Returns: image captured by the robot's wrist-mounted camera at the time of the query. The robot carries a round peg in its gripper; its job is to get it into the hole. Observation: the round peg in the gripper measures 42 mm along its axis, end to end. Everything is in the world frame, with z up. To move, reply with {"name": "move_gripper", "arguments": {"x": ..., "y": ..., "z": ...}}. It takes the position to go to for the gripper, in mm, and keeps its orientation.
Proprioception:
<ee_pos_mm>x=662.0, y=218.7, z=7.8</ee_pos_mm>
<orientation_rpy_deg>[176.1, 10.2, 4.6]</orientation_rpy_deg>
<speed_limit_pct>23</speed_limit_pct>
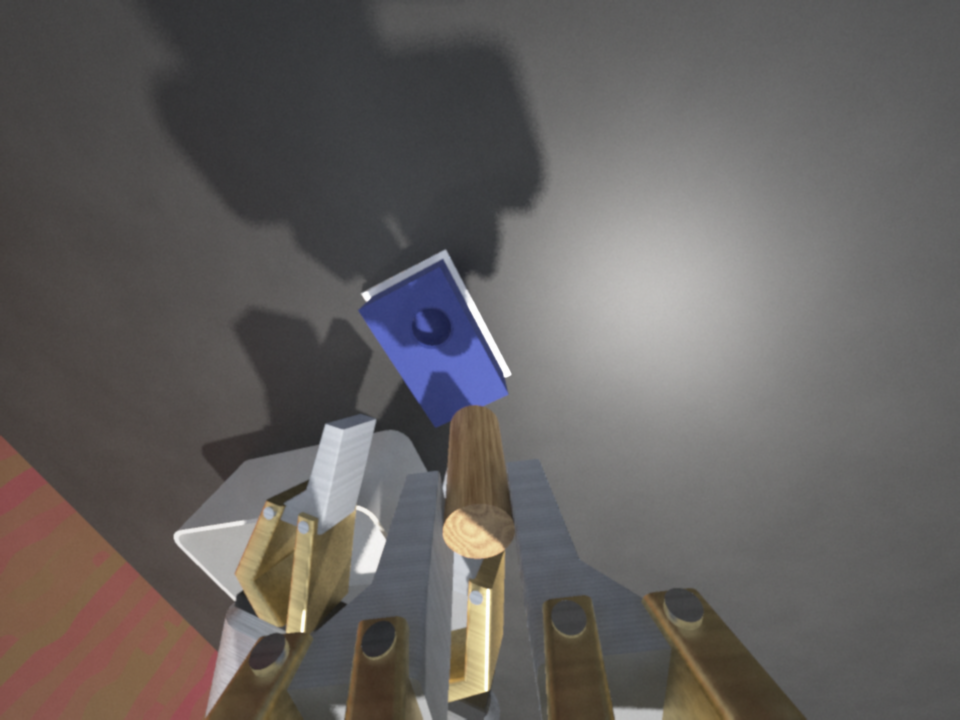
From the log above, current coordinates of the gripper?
x=662.0, y=218.7, z=7.8
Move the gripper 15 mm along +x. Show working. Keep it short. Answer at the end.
Now at x=662.0, y=218.7, z=7.8
Move by x=15.0, y=0.0, z=0.0
x: 662.0 + 15.0 = 677.0
y: 218.7 + 0.0 = 218.7
z: 7.8 + 0.0 = 7.8
Answer: {"name": "move_gripper", "arguments": {"x": 677.0, "y": 218.7, "z": 7.8}}
